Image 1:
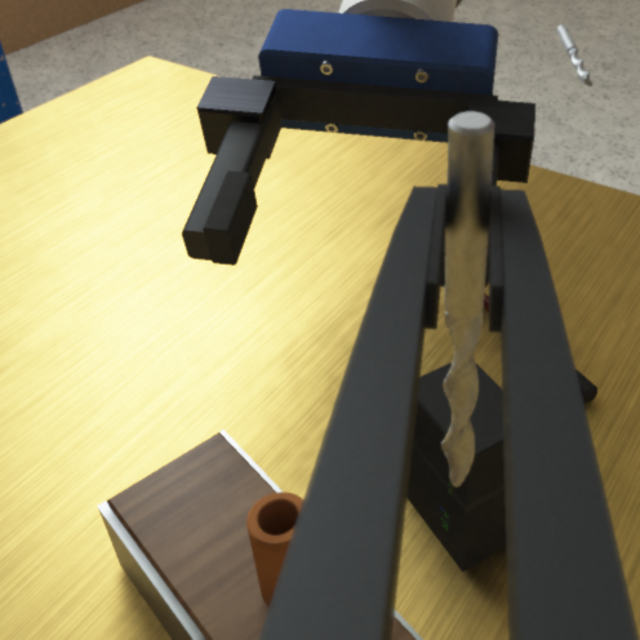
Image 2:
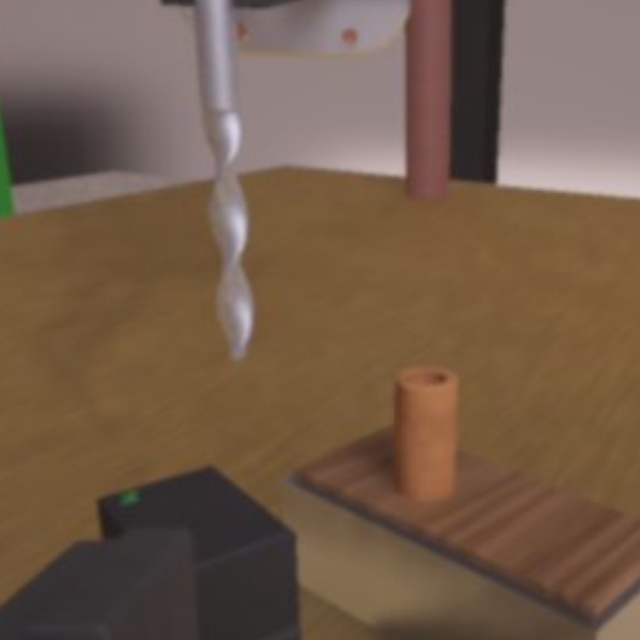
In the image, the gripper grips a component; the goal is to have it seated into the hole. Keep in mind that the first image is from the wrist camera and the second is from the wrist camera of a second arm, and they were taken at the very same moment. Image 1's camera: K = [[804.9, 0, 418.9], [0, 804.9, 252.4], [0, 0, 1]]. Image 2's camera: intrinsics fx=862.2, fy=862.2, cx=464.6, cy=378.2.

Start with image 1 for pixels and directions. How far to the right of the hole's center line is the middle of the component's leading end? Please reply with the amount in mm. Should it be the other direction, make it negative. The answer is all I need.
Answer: 39.6
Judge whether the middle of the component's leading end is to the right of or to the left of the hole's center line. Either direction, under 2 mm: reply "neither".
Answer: Right
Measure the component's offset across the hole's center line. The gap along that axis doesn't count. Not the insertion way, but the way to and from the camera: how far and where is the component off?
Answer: 1.4 mm too far from the camera
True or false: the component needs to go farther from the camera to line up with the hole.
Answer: False
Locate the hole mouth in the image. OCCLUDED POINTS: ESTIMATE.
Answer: (278, 516)
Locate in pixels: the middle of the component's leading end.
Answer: (457, 473)
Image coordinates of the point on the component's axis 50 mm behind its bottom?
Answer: (464, 297)
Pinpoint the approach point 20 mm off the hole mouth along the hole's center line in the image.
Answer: (267, 457)
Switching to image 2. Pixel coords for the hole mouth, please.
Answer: (426, 377)
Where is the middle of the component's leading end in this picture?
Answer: (237, 354)
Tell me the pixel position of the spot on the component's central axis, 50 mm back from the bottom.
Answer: (220, 97)
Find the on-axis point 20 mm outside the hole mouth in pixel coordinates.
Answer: (427, 288)
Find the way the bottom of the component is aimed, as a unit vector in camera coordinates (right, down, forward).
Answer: [-0.03, 0.93, 0.36]
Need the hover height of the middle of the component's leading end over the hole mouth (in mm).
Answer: 7.9 mm
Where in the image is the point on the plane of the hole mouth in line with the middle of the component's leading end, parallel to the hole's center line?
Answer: (240, 390)
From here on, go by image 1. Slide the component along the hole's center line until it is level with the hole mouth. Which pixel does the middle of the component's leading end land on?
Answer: (456, 495)
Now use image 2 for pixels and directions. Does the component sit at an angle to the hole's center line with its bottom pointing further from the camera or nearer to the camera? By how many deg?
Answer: 0°
